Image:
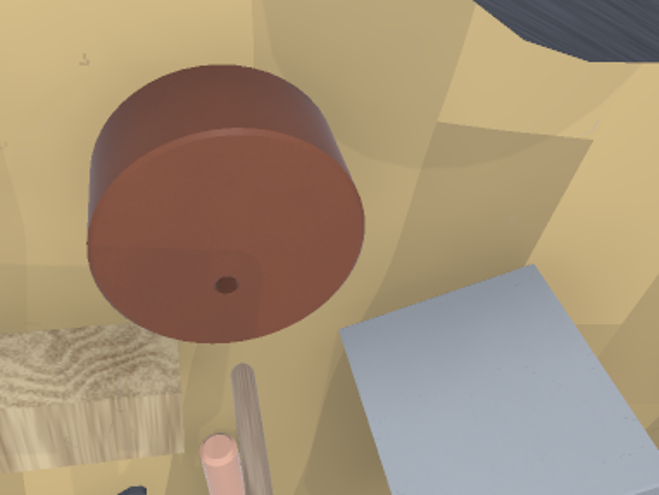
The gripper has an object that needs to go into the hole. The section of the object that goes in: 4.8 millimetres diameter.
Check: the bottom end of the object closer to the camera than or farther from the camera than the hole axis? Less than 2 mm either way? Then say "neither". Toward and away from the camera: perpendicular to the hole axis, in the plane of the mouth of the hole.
neither

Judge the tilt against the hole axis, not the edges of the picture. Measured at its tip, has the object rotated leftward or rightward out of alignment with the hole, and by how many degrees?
Rightward, 2°

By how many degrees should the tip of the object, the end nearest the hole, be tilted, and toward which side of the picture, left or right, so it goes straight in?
2° to the left

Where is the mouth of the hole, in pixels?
(226,285)

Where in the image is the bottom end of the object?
(241,366)

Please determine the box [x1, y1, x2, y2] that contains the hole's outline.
[214, 276, 238, 294]

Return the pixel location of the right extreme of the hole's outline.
(238,283)

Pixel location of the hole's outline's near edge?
(225,277)

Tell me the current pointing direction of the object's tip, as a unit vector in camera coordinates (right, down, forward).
[-0.15, -0.63, 0.76]

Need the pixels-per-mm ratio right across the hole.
4.5

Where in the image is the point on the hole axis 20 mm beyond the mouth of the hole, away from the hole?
(238,352)

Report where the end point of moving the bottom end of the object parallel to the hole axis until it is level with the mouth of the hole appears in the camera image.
(226,283)

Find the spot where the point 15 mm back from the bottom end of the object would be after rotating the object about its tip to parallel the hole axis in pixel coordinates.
(252,428)

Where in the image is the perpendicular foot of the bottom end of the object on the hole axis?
(240,368)
